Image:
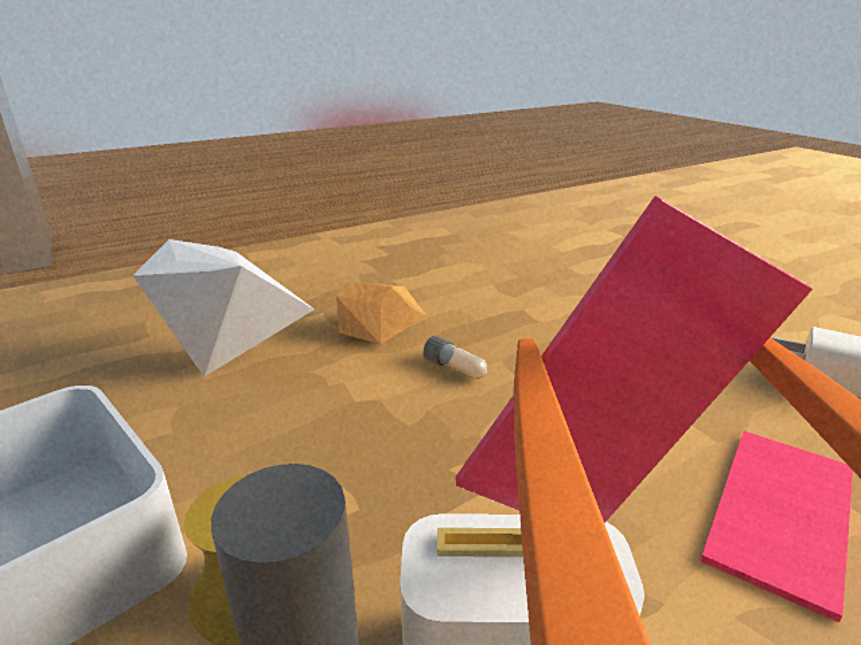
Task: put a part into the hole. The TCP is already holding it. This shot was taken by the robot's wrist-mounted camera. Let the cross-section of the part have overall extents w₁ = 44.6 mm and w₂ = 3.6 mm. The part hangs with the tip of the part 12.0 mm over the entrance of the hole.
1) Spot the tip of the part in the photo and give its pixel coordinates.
(524, 509)
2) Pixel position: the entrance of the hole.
(521, 539)
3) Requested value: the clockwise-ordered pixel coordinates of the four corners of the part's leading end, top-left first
(454, 477), (587, 529), (590, 539), (455, 486)
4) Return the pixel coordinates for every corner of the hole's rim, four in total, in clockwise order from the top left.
(444, 533), (597, 534), (600, 545), (444, 543)
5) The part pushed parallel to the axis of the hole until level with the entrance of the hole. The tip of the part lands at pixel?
(521, 539)
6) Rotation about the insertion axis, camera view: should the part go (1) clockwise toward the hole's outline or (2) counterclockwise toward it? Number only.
1
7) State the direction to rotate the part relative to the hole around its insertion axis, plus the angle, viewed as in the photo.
clockwise, 2°
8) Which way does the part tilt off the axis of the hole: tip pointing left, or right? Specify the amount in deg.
left, 27°
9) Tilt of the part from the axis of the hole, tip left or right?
left
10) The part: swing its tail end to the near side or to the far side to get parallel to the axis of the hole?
near side
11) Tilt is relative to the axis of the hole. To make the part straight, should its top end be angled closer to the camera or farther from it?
It should be angled closer to the camera.
